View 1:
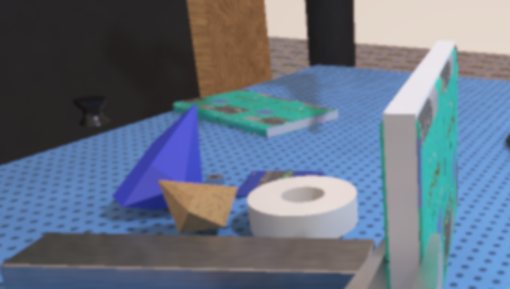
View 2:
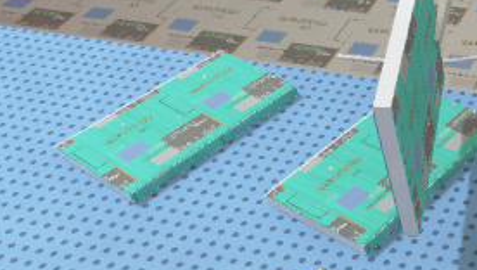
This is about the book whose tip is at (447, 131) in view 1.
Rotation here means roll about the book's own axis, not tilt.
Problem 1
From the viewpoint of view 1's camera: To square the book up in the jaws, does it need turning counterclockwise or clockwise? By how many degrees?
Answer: 4° counterclockwise

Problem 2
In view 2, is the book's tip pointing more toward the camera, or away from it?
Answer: Toward

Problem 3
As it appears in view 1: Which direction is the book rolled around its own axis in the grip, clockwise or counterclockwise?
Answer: Clockwise
